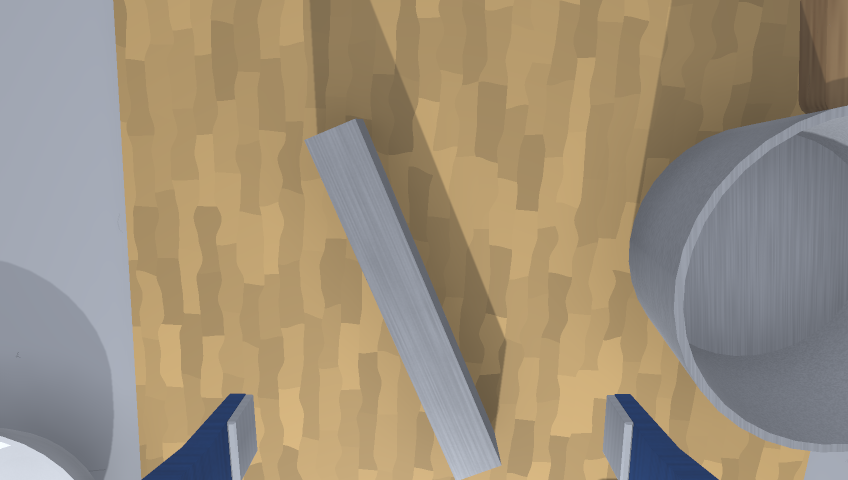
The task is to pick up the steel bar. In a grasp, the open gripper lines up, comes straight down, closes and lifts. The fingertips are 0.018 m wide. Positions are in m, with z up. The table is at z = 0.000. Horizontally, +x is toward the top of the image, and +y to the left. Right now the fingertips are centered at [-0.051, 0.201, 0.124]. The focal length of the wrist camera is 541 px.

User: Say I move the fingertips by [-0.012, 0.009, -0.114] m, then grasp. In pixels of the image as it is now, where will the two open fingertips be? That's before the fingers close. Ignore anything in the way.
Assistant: [311, 319] and [511, 319]

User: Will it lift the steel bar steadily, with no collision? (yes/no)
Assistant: no

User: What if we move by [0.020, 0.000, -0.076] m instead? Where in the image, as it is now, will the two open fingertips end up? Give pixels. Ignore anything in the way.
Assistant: [310, 280] and [549, 279]
